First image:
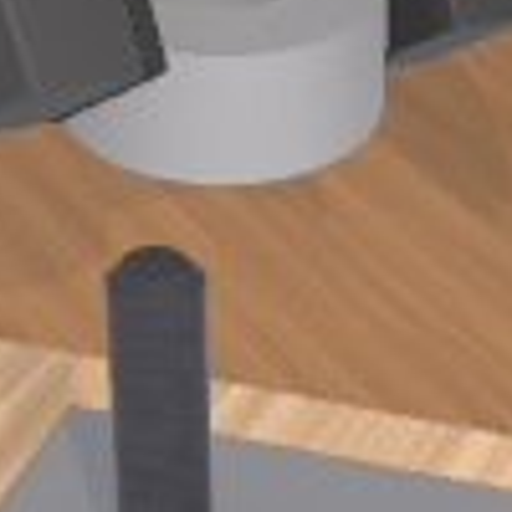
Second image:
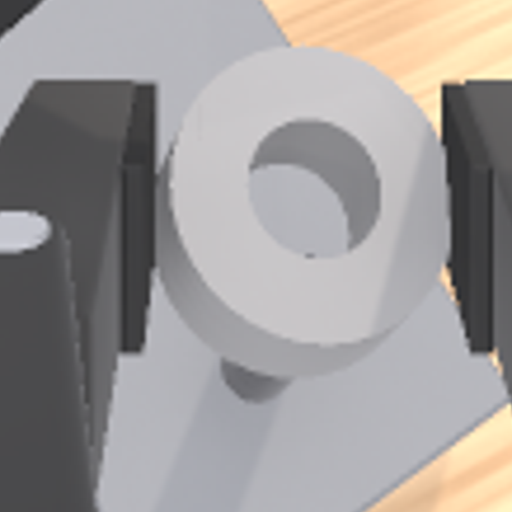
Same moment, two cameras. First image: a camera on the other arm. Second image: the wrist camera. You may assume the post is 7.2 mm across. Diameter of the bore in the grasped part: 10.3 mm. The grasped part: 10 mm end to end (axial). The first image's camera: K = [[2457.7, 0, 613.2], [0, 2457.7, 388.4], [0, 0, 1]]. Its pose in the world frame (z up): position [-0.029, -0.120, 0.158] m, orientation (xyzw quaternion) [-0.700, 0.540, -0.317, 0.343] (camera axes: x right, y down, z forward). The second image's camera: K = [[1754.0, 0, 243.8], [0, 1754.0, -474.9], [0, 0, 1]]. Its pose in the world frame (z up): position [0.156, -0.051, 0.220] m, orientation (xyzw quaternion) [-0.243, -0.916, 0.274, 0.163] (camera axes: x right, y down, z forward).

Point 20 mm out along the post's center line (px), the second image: (363, 235)
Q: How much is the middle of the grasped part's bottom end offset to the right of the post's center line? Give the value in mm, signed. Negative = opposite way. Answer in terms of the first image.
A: 5
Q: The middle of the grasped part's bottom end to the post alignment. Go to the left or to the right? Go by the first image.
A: Left
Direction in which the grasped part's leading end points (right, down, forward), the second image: [-0.20, 0.62, 0.76]
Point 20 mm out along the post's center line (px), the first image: (144, 4)
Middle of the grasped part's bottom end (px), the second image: (285, 229)
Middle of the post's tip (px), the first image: (154, 262)
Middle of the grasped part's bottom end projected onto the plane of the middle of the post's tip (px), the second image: (258, 268)
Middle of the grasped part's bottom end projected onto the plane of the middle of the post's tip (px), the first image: (225, 254)
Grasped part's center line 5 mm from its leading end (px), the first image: (221, 34)
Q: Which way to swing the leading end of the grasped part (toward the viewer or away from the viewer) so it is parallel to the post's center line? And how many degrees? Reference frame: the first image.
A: 4° toward
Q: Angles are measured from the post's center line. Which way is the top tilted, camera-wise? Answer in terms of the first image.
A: Toward the camera.
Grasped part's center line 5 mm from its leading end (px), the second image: (300, 208)
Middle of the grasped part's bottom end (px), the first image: (222, 98)
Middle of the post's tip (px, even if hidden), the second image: (311, 297)
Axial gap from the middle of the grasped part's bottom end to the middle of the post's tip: 13 mm
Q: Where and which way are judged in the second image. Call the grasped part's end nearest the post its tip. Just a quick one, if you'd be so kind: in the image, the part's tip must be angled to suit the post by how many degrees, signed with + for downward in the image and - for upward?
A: -3°
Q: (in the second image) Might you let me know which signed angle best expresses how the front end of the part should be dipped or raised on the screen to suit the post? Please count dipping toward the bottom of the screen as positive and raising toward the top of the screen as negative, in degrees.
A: -3°
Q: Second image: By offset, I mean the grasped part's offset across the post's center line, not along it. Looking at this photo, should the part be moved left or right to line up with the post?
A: It should be moved right.
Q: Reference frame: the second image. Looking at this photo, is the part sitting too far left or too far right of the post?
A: It's sitting too far left.
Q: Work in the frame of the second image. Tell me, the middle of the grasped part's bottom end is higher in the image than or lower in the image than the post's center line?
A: Higher
